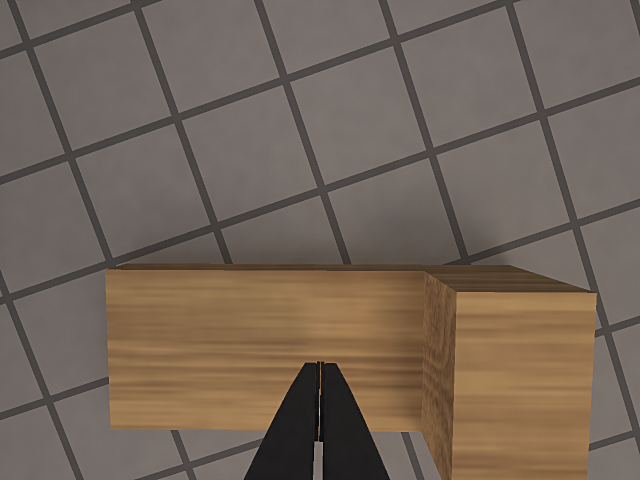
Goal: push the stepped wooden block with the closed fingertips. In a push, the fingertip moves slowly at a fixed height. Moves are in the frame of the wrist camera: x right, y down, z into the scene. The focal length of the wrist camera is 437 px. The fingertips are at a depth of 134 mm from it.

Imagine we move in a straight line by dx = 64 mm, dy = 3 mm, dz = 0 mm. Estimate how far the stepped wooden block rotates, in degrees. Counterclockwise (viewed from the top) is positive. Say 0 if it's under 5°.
0

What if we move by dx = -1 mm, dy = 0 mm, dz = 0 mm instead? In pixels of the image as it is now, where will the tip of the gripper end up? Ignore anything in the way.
(317, 372)

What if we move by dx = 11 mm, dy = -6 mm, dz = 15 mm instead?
(353, 343)
